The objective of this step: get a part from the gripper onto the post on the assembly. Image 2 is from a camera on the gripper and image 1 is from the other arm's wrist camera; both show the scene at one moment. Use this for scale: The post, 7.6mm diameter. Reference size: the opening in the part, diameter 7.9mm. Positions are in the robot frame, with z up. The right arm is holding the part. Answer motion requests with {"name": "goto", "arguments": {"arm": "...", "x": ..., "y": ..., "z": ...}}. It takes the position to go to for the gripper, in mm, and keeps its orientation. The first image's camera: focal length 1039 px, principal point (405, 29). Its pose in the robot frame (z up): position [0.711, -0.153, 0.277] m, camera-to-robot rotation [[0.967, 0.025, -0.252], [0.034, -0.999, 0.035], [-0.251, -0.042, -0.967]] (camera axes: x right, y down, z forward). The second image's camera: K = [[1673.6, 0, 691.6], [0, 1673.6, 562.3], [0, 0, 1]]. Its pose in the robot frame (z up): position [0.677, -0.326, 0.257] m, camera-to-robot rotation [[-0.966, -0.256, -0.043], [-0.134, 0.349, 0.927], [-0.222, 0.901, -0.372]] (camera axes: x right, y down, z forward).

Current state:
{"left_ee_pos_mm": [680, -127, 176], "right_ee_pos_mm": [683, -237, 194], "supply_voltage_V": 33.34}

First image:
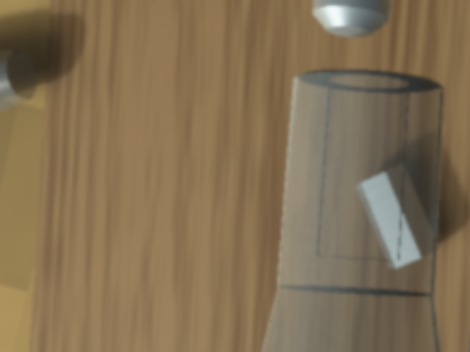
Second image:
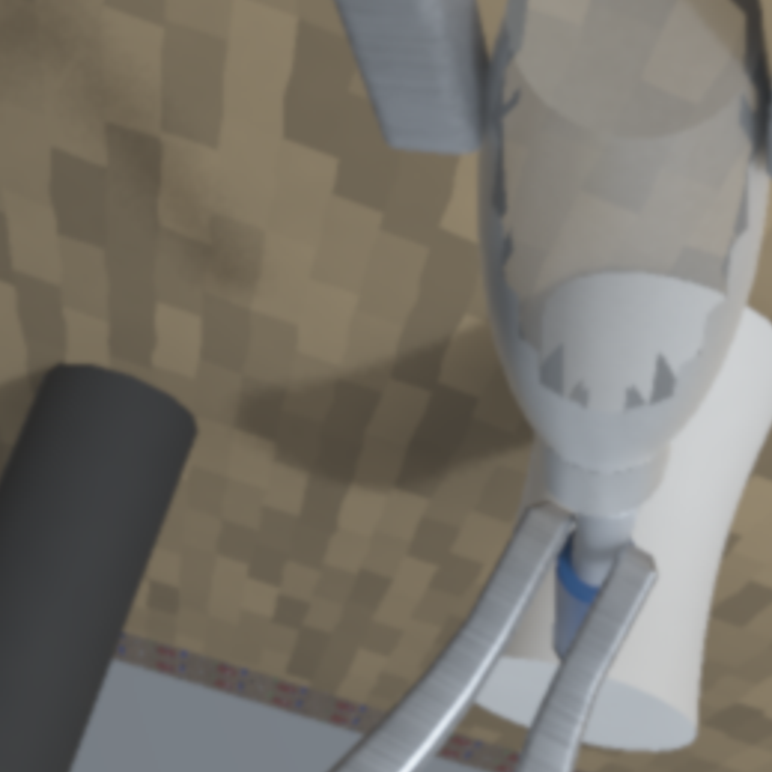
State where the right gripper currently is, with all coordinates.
[683, -237, 194]
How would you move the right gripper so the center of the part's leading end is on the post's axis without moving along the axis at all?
{"name": "goto", "arguments": {"arm": "right", "x": 681, "y": -237, "z": 196}}
